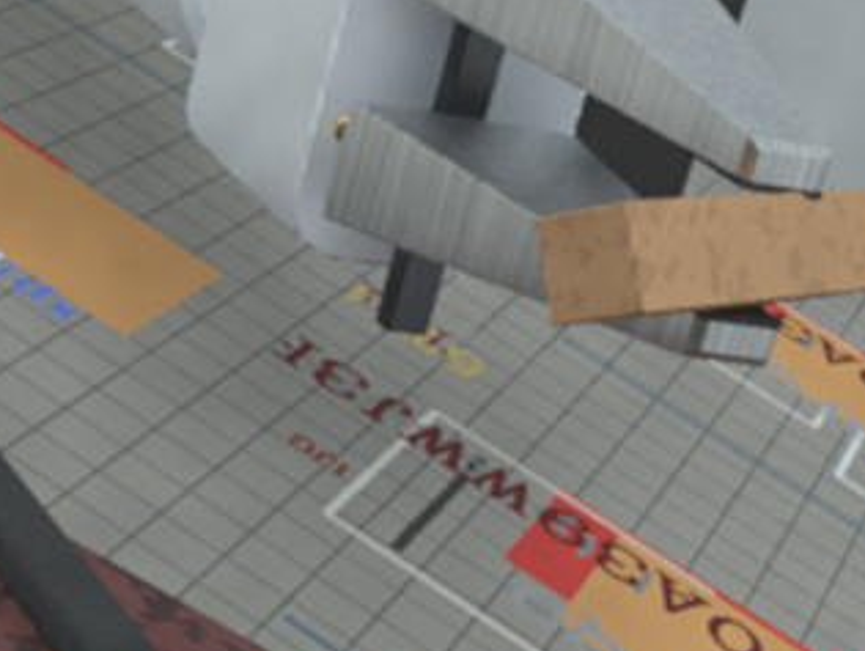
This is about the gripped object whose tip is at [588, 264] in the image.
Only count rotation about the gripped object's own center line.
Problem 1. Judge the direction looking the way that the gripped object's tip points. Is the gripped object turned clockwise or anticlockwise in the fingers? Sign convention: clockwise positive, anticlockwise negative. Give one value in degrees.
29
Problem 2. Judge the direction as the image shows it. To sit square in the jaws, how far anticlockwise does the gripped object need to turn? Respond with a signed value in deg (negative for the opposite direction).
-29
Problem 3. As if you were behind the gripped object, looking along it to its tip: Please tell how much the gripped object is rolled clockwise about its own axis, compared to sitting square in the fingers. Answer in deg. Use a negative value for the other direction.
29
